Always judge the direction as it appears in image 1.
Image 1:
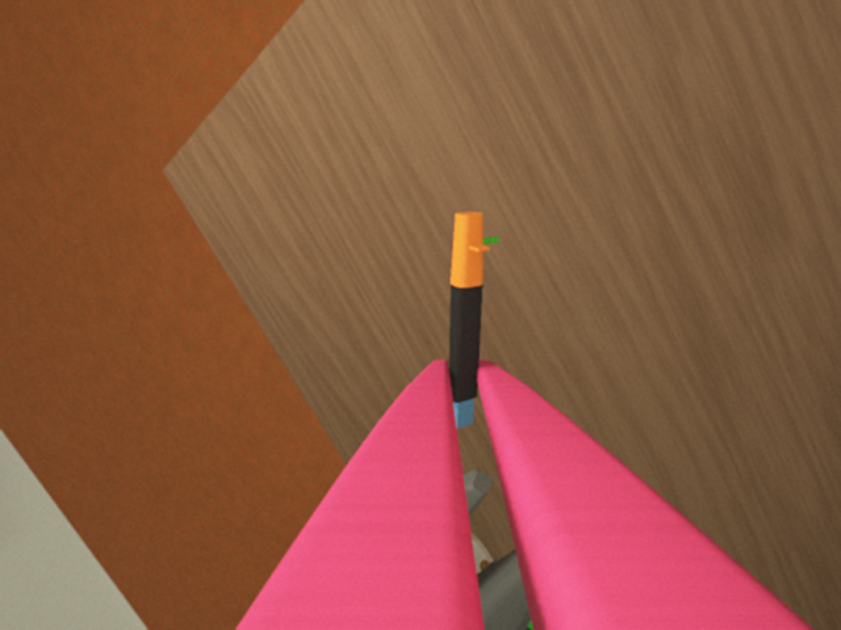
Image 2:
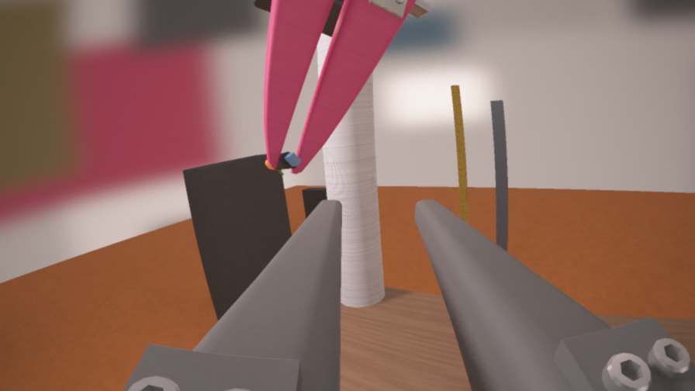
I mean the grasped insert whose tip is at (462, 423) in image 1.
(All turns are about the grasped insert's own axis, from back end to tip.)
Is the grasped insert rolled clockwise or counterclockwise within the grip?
Counterclockwise
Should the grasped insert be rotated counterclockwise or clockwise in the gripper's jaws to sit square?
Clockwise
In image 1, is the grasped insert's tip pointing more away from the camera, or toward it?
Away
